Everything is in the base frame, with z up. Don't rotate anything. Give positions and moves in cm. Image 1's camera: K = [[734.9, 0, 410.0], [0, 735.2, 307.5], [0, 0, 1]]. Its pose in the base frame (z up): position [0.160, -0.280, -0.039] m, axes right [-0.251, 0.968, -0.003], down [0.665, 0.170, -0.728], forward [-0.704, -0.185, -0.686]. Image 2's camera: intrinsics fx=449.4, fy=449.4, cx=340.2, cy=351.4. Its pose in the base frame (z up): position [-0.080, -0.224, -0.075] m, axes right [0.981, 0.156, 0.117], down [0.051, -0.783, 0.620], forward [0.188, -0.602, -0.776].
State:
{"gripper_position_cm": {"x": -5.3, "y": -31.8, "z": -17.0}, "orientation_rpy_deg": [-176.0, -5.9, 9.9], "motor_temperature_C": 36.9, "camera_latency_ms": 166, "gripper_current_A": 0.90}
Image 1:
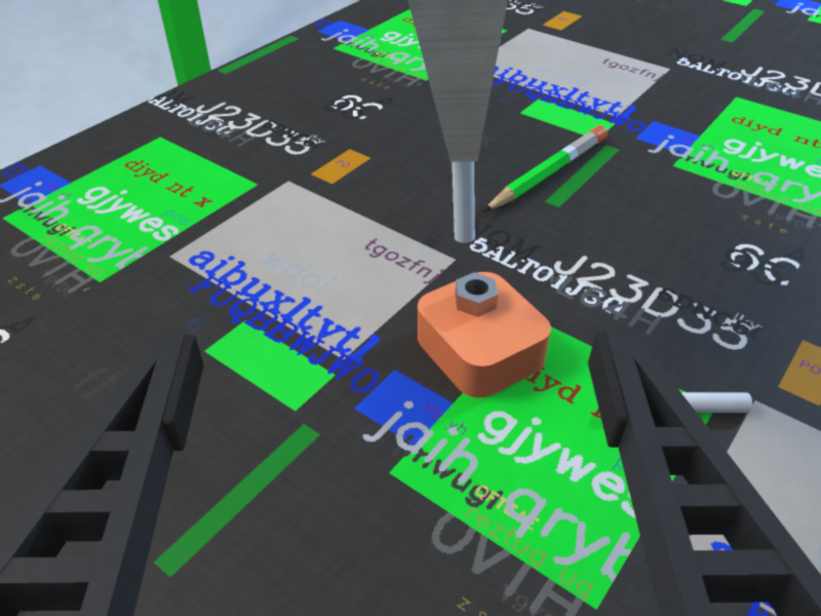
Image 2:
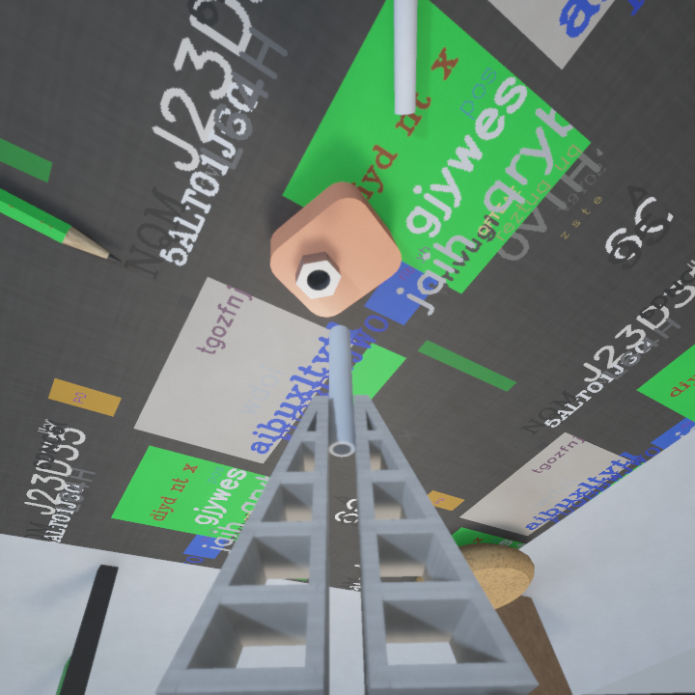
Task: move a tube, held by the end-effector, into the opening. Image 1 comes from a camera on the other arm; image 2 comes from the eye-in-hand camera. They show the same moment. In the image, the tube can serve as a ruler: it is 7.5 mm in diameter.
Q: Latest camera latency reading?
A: 166 ms

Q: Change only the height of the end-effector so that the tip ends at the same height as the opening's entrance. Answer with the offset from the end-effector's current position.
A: {"x": 0.0, "y": 0.0, "z": -2.8}
